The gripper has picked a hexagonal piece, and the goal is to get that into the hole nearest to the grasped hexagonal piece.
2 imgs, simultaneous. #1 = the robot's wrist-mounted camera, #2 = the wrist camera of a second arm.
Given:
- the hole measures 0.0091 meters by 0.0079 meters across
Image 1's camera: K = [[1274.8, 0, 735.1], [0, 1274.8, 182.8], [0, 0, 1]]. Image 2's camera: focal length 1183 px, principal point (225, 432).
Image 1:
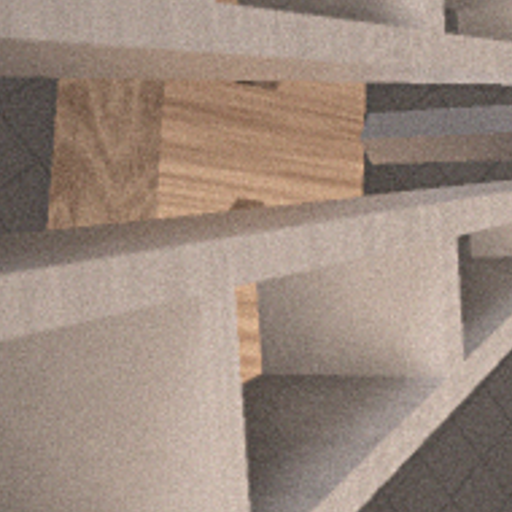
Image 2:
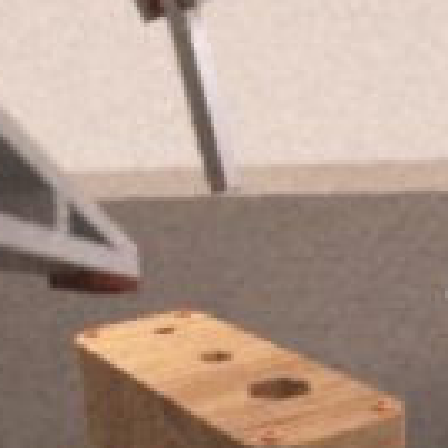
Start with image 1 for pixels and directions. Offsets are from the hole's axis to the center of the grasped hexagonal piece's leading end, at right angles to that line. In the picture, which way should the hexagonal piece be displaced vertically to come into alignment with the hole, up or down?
Down

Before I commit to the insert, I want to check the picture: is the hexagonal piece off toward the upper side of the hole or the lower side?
It's off toward the upper side in the picture.

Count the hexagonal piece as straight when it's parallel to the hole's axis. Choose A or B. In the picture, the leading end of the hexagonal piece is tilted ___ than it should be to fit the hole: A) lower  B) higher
B

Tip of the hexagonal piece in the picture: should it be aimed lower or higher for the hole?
lower

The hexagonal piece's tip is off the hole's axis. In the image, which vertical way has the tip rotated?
Up

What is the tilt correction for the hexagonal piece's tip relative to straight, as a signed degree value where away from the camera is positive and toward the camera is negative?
+2°

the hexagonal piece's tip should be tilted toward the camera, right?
no

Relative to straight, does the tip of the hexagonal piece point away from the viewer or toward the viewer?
toward

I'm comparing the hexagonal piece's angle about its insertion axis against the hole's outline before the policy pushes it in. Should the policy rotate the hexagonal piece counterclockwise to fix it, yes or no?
No.

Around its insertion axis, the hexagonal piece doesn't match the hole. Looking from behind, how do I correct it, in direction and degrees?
Clockwise by 13°
